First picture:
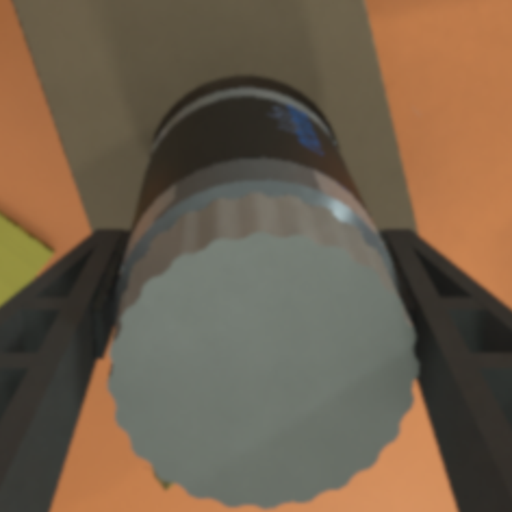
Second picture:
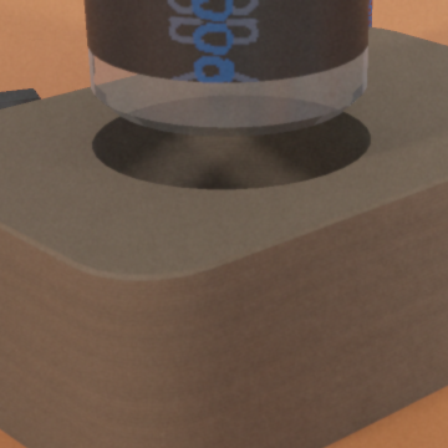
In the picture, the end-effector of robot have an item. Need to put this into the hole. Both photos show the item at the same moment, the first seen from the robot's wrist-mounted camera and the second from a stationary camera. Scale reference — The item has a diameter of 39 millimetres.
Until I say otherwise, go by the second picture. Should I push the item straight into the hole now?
Yes. It's lined up and straight, so slide it straight in.
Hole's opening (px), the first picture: (244, 169)
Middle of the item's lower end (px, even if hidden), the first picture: (244, 181)
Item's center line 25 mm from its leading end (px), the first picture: (250, 234)
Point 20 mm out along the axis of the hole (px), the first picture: (246, 208)
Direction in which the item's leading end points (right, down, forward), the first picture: [-0.05, -0.24, 0.97]
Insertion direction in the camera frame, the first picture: [-0.03, -0.25, 0.97]
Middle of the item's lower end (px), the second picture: (230, 93)
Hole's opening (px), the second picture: (232, 138)
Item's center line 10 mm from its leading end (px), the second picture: (228, 24)
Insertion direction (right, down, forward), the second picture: [0.00, 0.87, 0.49]
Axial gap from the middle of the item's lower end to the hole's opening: 0.0066 m
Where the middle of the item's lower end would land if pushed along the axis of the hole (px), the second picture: (232, 137)
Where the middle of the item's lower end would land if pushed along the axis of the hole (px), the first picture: (244, 169)

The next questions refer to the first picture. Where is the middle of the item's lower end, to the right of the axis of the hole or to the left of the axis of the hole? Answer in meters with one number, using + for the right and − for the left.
-0.0001

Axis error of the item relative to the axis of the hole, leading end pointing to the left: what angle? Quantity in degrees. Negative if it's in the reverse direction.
1
